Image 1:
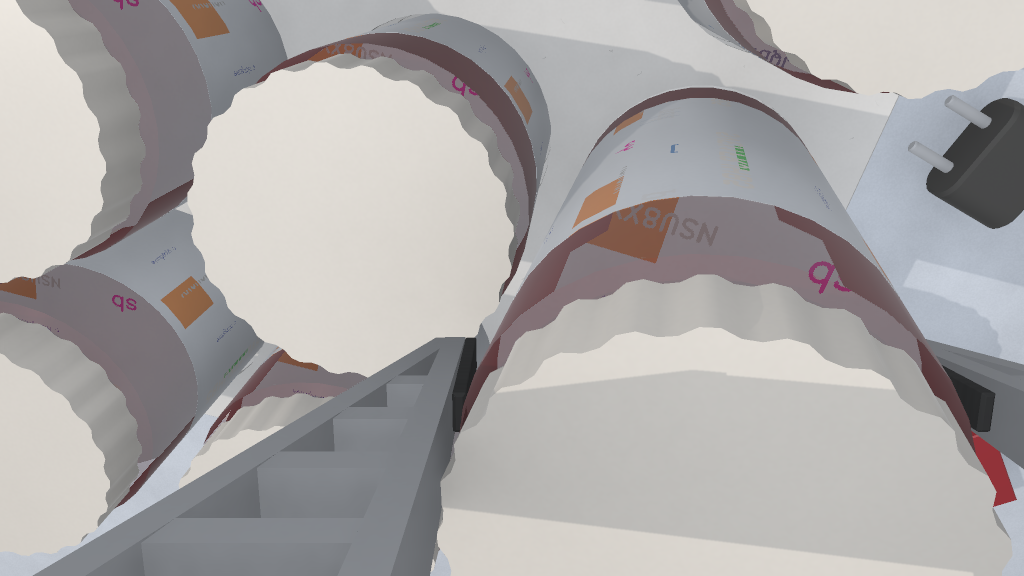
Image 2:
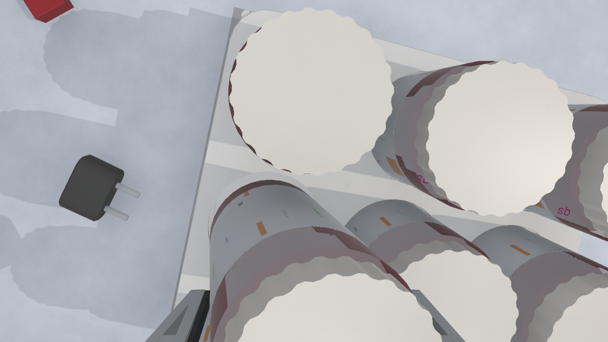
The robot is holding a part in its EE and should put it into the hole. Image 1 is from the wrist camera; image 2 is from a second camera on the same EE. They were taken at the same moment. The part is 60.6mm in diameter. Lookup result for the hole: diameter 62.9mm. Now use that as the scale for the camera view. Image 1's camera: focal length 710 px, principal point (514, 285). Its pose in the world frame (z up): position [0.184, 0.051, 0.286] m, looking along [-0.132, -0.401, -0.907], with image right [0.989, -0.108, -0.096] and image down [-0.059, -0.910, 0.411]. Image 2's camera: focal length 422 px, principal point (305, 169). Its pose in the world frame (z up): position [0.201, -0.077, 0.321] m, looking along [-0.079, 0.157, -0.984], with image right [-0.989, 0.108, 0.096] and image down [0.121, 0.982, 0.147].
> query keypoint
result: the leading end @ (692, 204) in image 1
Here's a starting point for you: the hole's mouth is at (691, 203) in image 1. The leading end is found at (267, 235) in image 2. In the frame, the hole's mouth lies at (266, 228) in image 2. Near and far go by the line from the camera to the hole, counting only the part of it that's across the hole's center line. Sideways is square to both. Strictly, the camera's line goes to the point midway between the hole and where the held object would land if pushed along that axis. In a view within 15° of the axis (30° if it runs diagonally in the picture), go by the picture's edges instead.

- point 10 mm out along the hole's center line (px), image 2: (266, 233)
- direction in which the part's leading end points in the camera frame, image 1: [0.22, -0.41, 0.89]
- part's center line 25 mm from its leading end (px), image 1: (693, 236)
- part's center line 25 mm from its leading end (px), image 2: (275, 250)
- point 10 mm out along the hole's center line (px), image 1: (696, 215)
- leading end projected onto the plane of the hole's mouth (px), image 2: (267, 231)
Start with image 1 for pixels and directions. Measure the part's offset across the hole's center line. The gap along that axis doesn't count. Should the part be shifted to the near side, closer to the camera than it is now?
No
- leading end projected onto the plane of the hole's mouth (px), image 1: (689, 196)
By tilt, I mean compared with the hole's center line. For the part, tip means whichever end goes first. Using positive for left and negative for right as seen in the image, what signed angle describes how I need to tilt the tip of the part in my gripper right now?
6.5°
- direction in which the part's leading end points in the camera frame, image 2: [-0.22, -0.14, 0.97]
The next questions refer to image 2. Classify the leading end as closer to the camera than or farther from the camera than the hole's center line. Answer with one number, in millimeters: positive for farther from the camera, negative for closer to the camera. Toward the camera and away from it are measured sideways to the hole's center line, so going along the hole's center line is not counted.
1.9
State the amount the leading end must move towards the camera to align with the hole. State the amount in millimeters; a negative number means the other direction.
1.9
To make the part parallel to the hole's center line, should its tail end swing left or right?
left
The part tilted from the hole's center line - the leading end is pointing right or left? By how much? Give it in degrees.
7.2° left
